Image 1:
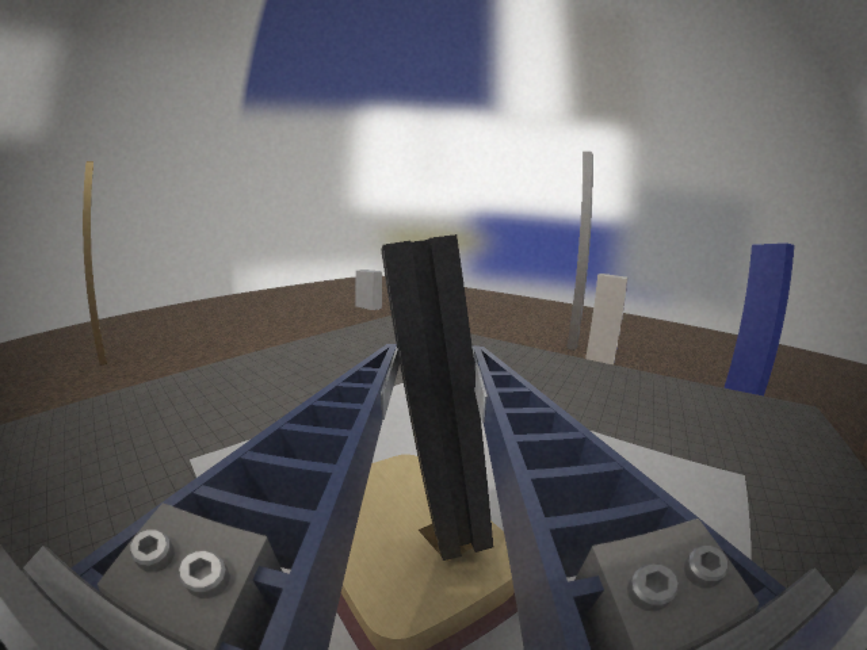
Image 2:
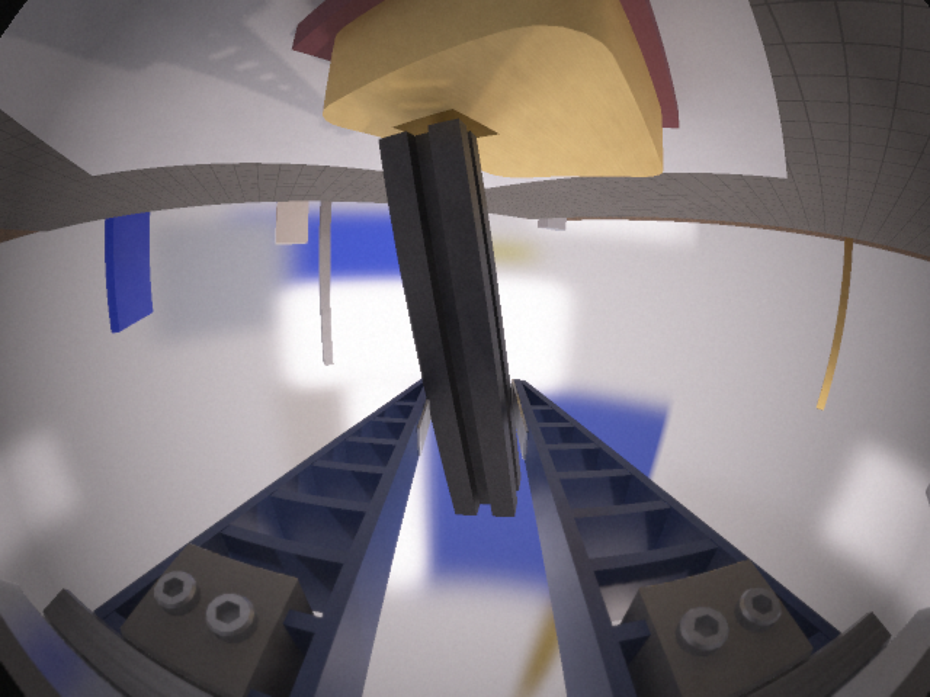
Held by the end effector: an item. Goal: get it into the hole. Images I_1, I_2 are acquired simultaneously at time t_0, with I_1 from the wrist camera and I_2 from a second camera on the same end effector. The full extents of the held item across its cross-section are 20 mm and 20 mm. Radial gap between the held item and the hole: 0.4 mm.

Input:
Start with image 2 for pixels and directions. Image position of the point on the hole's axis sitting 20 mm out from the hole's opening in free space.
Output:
(442, 199)
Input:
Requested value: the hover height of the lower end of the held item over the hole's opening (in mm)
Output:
3.7
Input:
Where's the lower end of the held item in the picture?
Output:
(430, 136)
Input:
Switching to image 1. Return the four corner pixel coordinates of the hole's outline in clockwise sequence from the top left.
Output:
(417, 529), (457, 511), (487, 539), (446, 562)
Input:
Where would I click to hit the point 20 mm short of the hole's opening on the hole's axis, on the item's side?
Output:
(455, 504)
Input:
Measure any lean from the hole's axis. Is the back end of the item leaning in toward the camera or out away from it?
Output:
away
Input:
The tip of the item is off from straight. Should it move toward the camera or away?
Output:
away
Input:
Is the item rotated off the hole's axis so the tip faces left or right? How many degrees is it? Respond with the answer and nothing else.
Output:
11° right
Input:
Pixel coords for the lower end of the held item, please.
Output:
(462, 537)
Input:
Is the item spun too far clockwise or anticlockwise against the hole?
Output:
clockwise
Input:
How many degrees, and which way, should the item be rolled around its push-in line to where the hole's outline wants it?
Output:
23° counterclockwise.
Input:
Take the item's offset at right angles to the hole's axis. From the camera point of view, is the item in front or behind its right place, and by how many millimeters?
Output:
In front, 3.8 mm
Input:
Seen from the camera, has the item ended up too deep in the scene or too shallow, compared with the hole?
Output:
Too shallow
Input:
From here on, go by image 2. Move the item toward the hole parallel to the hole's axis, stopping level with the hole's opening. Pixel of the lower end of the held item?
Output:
(431, 123)
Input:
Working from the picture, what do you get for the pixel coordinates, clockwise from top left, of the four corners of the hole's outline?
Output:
(391, 127), (452, 108), (500, 134), (441, 144)
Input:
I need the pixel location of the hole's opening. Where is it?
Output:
(446, 129)
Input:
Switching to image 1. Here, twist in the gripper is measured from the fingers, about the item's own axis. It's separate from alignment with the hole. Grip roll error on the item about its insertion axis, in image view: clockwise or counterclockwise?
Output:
counterclockwise
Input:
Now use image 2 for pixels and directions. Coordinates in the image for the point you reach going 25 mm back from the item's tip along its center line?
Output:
(444, 228)
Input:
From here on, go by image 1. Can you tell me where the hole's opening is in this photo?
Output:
(452, 535)
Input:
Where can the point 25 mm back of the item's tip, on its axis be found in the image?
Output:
(454, 493)
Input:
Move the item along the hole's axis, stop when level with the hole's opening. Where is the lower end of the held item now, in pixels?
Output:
(461, 543)
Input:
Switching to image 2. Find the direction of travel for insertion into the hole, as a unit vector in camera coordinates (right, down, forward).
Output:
[0.04, -0.96, -0.26]
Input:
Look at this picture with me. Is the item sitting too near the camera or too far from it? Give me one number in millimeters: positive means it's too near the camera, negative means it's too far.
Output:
+3.8 mm
